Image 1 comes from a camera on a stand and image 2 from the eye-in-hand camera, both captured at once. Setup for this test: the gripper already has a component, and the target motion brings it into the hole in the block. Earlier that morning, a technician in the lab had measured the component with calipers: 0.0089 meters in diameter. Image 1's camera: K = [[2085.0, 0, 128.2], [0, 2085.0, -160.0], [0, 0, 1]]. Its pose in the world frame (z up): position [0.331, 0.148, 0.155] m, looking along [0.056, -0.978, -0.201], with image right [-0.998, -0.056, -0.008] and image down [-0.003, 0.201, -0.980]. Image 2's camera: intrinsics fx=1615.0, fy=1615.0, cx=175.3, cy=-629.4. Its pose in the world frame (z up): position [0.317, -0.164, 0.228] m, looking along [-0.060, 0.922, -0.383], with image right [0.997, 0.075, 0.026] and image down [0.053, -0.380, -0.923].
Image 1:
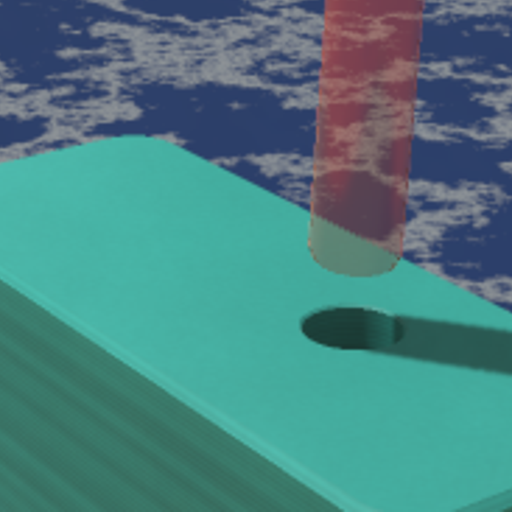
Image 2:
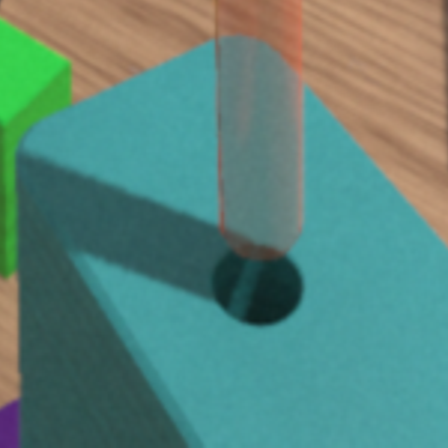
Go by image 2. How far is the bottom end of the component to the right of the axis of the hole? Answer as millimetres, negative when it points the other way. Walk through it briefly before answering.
Bottom at [260, 228], hole at [257, 282]
Gap along the axis ≈ 7.3 mm
Pushed straight in, it lands at [257, 276]
Its miss has a component of 0.0 px to the right
Scale that way ≈ 9.26 px/mm
Offset = 0.0 / 9.26 = 0.0 mm
So: 0.0
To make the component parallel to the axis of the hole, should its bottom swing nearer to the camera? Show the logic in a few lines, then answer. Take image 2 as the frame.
Bottom at [260, 228]
20 mm back along its center line: [259, 79]
If it were straight, that would be at [269, 87]
The difference has a component of 7.6 px further from the camera
At about 7.66 px/mm, that's 7.6 / 7.66 = 1.0 mm
Its tail end leans asin(1.0 / 20) = 3° that way, so its bottom points nearer to the camera
So: No
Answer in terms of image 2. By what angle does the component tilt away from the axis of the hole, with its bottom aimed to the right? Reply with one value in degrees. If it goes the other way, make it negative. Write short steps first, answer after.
Bottom at [260, 228]
20 mm back along its center line: [259, 79]
If it were straight, that would be at [269, 87]
The difference has a component of 11.4 px to the left
At about 9.79 px/mm, that's 11.4 / 9.79 = 1.2 mm
Its tail end leans asin(1.2 / 20) = 3° that way, so its bottom points to the right
So: +3
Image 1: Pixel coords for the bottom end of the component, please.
[354, 257]
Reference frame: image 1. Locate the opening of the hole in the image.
[353, 326]
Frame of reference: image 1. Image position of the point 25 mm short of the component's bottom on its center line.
[374, 8]
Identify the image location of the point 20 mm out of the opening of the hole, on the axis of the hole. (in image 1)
[356, 127]
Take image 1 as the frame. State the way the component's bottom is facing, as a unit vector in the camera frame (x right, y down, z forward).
[-0.05, 0.97, 0.25]
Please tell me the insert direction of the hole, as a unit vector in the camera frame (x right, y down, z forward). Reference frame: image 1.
[0.01, 0.98, 0.20]
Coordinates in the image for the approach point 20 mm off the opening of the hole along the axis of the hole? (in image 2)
[266, 146]
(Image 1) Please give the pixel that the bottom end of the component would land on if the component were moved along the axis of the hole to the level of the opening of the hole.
[353, 329]
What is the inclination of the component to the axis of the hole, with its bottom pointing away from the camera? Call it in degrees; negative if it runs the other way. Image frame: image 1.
+3
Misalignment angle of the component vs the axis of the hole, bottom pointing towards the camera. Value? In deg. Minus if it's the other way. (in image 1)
-3
